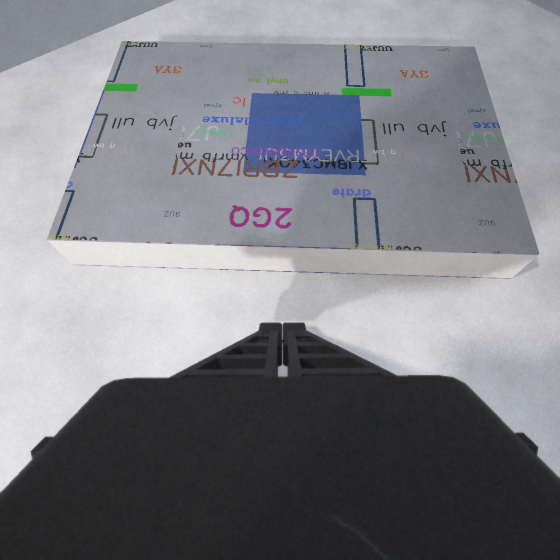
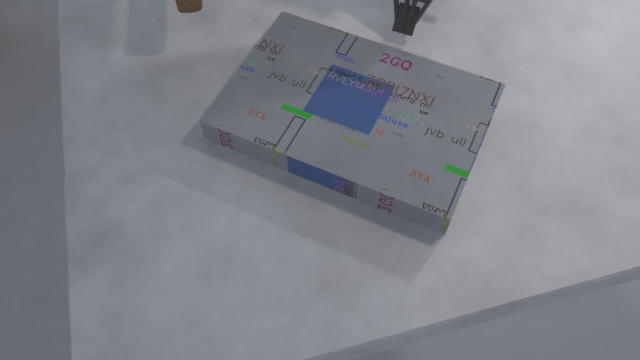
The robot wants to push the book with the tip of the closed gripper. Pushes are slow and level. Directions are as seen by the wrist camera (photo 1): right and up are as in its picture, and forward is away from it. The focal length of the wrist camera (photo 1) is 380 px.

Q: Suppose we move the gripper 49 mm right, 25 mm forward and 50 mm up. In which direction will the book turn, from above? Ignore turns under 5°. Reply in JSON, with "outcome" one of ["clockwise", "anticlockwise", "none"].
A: {"outcome": "anticlockwise"}
